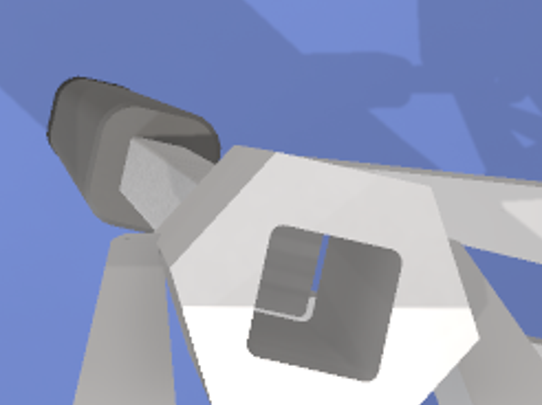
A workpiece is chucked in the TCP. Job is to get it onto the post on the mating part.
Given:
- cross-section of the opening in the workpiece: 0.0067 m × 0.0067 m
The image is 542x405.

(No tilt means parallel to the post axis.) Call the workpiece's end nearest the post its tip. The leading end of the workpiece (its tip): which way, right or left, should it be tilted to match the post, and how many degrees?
Left, 4°
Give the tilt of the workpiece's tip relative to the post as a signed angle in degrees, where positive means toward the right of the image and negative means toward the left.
+4°
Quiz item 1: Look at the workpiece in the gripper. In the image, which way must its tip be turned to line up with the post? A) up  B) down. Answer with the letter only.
A
